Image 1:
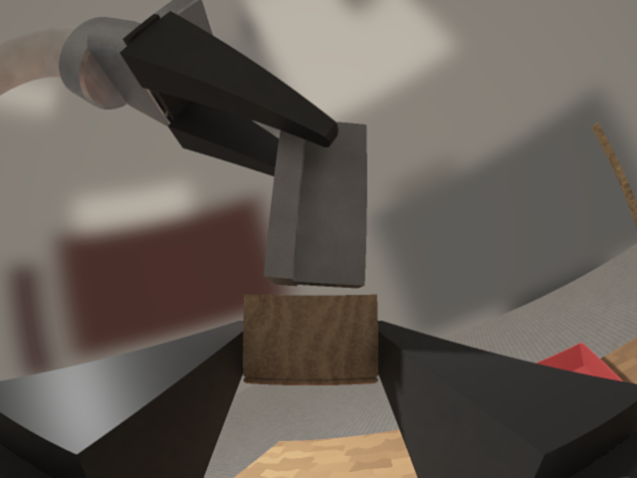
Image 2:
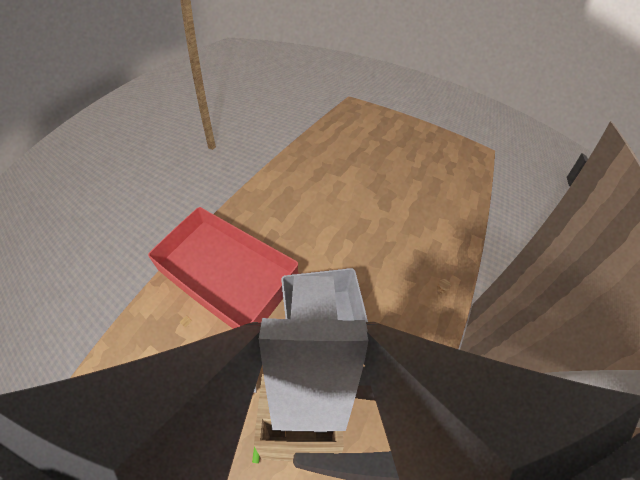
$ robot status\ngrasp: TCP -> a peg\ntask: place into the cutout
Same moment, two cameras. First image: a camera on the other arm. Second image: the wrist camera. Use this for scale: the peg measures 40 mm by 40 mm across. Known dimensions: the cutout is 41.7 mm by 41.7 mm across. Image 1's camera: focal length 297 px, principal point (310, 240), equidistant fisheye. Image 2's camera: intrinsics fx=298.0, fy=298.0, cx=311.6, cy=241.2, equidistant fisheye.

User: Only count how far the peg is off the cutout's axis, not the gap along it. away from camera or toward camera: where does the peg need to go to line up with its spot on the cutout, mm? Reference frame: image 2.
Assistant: toward camera, 2.0 mm
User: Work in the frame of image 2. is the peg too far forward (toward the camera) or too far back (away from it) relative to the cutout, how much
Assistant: too far back, 2.0 mm
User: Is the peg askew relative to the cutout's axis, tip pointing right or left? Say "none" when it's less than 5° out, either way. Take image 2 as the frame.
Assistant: none
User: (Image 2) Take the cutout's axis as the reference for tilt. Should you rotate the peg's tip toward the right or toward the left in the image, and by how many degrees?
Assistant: Toward the right, 2°
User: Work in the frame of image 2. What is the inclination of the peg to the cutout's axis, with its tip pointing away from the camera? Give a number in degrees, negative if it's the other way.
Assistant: -4
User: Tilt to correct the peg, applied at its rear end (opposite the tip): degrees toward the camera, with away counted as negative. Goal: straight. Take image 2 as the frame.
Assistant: 4°
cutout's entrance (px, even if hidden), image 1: (310, 299)
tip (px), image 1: (315, 284)
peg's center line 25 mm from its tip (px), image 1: (319, 229)
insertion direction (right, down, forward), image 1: [0.00, 0.97, -0.26]
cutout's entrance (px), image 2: (299, 409)
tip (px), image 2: (309, 401)
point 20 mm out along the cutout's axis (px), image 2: (298, 394)
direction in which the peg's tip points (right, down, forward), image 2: [-0.03, 0.87, 0.48]
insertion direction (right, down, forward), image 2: [0.00, 0.84, 0.54]
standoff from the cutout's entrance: 0.0062 m
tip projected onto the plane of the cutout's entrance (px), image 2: (309, 405)
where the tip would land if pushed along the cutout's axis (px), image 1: (316, 298)
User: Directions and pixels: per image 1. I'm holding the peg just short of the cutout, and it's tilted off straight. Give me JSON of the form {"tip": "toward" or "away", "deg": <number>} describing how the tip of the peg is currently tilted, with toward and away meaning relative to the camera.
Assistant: {"tip": "away", "deg": 2}
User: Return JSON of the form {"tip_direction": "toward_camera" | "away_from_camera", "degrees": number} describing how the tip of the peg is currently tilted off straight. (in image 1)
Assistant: {"tip_direction": "away_from_camera", "degrees": 2}
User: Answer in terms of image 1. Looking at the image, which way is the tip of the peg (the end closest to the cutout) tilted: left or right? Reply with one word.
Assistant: left
